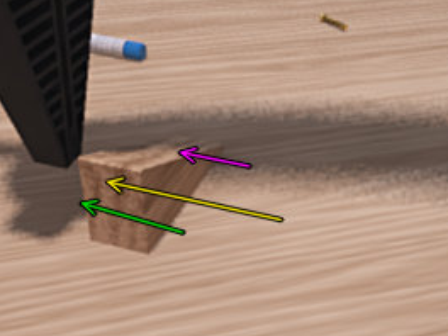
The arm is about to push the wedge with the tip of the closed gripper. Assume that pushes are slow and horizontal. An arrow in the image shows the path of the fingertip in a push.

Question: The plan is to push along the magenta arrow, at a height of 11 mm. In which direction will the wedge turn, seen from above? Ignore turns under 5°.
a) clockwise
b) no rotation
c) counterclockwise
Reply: c
